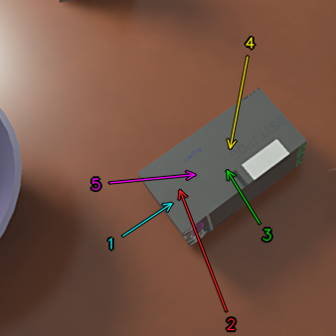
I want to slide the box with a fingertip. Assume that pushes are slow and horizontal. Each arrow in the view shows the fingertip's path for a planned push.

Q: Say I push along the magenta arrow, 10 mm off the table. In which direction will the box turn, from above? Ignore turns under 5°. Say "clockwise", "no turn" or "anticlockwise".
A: anticlockwise
